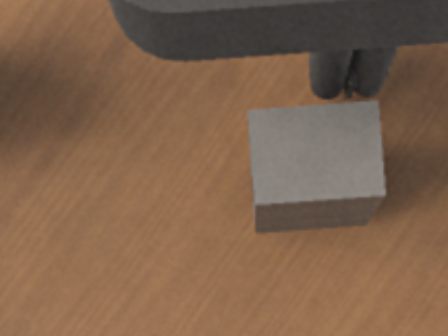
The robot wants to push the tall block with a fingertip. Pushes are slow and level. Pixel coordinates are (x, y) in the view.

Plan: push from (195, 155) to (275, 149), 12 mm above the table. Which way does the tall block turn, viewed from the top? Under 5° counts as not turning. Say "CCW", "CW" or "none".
CW
